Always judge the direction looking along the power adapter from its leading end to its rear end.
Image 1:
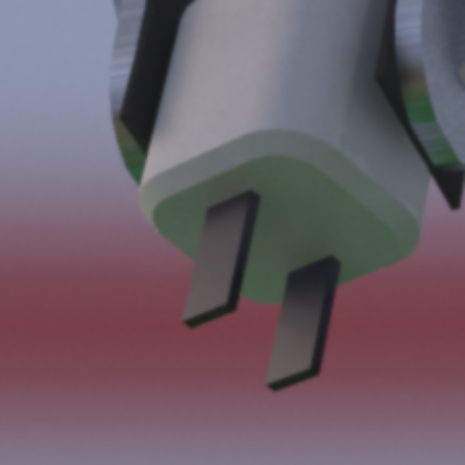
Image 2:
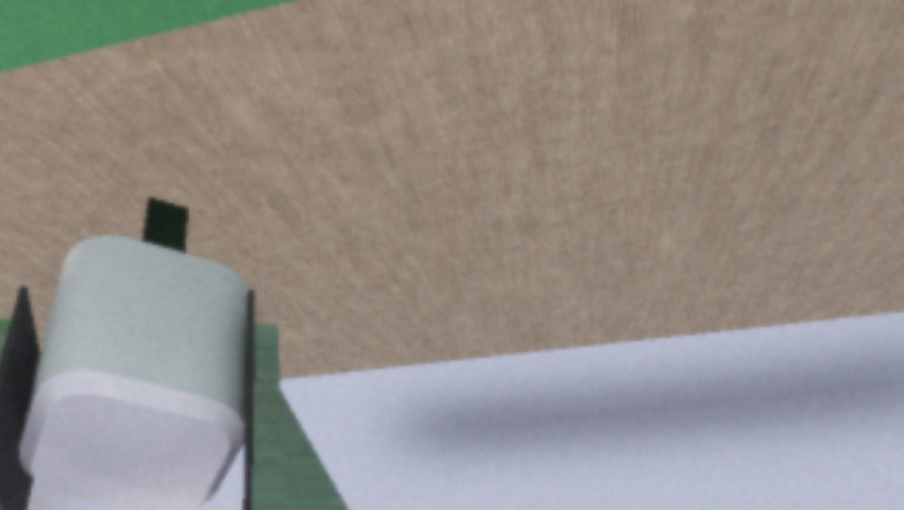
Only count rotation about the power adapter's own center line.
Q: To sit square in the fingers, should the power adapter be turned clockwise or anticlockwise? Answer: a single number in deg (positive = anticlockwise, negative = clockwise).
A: -18
